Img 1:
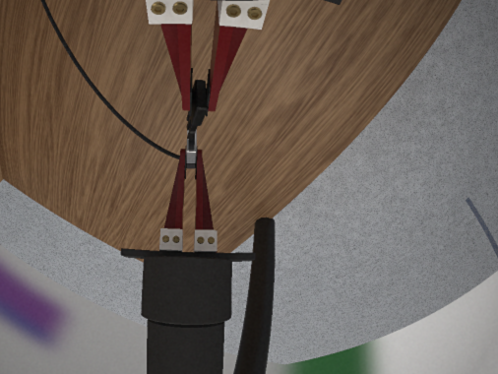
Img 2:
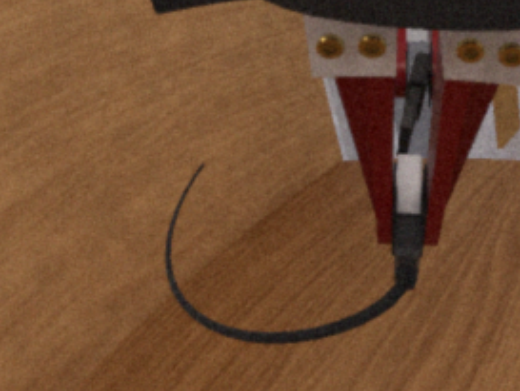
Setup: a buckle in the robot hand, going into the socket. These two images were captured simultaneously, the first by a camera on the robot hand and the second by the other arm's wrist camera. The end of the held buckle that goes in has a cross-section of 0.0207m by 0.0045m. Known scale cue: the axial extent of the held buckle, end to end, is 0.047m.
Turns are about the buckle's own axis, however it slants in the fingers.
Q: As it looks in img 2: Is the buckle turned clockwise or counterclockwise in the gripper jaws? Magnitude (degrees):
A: 4° clockwise

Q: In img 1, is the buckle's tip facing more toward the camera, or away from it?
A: Away
